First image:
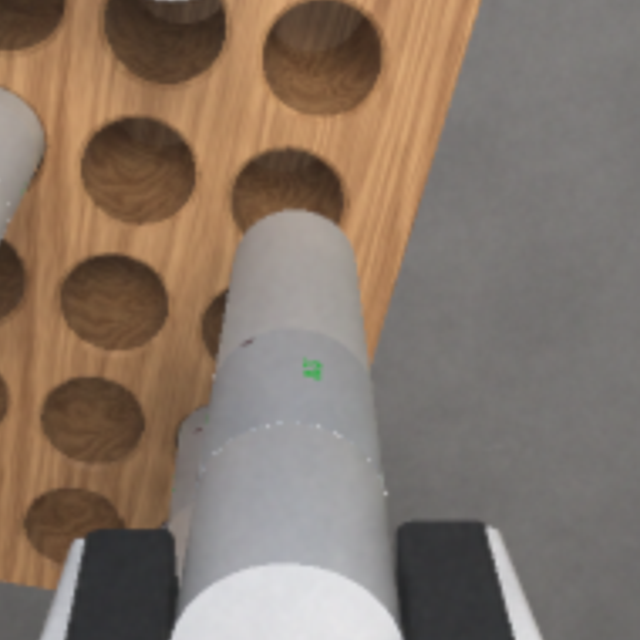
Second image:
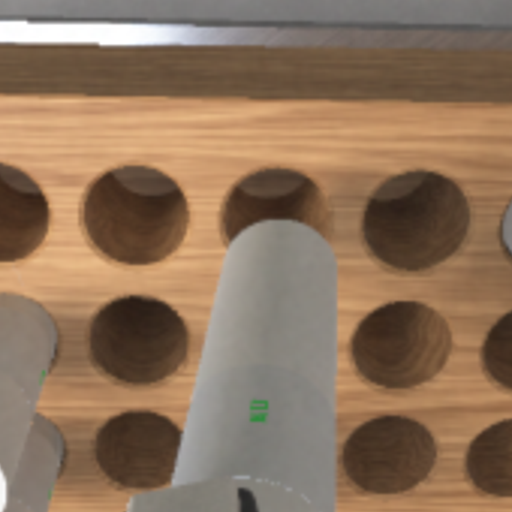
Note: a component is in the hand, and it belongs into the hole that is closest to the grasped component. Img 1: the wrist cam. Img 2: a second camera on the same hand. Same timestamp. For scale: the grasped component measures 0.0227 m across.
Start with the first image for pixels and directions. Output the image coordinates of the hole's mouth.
(287, 204)

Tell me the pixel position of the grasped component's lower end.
(294, 267)

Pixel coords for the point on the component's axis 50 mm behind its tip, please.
(292, 387)

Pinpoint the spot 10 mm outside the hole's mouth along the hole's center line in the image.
(287, 224)

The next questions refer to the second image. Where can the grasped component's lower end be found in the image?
(280, 270)

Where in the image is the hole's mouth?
(276, 220)

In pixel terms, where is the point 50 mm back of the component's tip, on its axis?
(263, 410)

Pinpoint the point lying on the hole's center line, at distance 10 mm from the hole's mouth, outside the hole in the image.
(278, 237)

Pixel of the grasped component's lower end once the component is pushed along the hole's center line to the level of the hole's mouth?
(274, 217)

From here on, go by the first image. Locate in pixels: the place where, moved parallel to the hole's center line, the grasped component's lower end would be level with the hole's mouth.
(291, 203)

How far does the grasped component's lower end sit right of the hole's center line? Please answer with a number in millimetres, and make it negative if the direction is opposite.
1.0

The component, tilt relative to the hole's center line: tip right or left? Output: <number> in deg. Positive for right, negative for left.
1

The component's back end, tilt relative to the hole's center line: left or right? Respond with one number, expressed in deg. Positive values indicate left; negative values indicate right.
1

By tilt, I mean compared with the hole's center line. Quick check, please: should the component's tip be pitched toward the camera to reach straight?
Yes

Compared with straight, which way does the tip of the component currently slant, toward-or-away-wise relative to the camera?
Away from the camera

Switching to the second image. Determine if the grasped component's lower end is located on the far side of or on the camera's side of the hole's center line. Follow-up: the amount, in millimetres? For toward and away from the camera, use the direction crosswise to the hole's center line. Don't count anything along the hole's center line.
camera's side, 1.0 mm
